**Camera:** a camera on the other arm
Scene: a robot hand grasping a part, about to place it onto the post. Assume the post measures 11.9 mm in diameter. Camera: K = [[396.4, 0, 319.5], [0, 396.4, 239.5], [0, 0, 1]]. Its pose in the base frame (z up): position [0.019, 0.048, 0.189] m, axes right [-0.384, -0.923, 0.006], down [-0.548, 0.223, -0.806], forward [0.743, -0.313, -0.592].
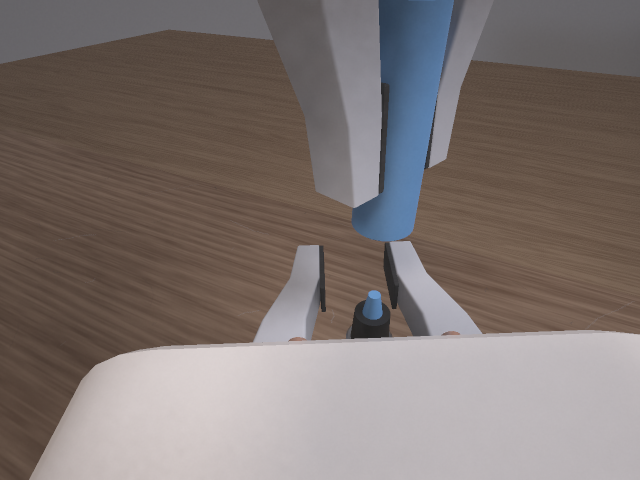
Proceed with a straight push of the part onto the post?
Yes. It's lined up and straight, so slide it straight on.

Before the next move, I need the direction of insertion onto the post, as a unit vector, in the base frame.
[0.00, 0.00, -1.00]

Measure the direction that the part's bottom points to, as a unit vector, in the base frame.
[0.00, 0.00, -1.00]

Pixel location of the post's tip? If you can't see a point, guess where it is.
(374,294)

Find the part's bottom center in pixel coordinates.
(382,223)

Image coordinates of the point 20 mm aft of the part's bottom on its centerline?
(391,148)

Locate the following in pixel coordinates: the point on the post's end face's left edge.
(368,293)

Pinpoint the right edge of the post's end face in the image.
(380,295)

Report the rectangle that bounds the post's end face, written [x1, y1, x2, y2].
[368, 290, 380, 299]

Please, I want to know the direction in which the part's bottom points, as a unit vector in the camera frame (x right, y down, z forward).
[-0.01, 0.81, 0.59]

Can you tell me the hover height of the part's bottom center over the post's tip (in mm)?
24.8

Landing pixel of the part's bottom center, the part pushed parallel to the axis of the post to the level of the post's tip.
(373,295)

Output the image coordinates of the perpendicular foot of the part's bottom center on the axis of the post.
(383,223)
